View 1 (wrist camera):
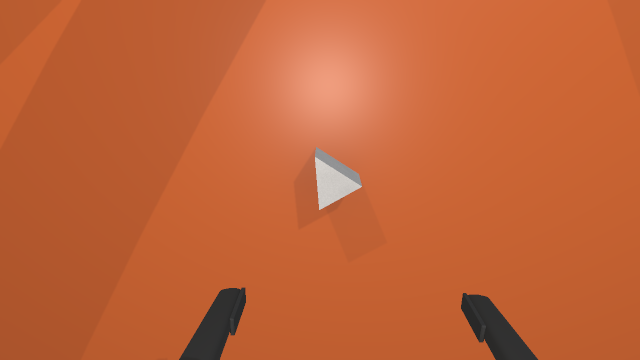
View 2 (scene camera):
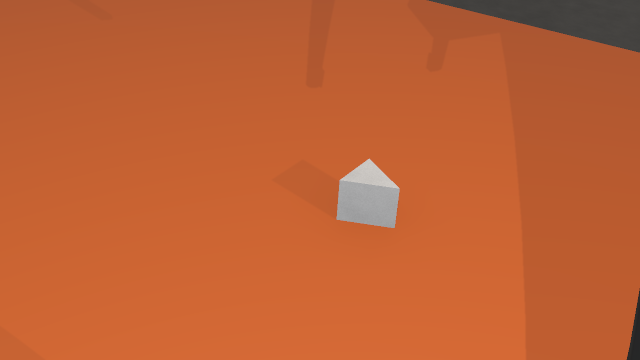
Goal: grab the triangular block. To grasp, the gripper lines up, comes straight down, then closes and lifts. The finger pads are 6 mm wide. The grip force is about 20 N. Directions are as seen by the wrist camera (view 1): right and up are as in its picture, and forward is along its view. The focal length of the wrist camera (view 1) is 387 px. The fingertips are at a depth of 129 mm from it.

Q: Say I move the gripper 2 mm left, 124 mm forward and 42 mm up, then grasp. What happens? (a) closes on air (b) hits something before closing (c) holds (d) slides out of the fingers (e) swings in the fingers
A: c

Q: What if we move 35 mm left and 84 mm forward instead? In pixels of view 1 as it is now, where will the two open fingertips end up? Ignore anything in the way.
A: (212, 249) and (342, 252)

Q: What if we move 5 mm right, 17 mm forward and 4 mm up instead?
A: (268, 271) and (458, 276)

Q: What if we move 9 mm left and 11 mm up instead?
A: (218, 262) and (433, 268)
